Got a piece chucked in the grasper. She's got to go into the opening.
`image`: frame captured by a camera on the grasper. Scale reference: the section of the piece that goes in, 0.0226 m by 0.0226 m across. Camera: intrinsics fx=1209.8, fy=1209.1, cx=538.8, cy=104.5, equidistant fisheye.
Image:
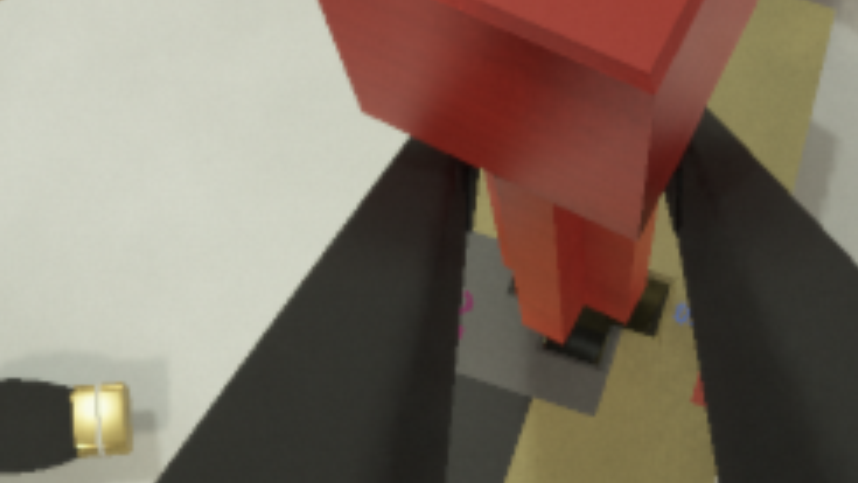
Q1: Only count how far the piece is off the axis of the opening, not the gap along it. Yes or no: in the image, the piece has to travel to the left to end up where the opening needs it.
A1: No
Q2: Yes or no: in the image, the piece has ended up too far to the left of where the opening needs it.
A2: Yes
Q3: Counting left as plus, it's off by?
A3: 4 mm
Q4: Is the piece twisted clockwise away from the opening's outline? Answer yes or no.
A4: Yes
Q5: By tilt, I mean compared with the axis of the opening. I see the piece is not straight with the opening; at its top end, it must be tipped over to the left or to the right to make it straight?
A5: It must be tipped to the right.
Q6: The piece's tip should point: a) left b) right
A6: a
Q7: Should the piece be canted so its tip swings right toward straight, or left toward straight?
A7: Left
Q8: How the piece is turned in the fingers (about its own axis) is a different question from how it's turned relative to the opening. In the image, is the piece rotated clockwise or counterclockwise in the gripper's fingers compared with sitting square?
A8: clockwise
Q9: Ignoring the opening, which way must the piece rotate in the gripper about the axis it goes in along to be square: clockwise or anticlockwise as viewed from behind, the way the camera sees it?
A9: anticlockwise
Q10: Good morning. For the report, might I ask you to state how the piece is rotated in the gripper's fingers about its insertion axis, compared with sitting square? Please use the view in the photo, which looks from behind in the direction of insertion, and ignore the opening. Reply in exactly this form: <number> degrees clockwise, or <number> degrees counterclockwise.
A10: 27 degrees clockwise
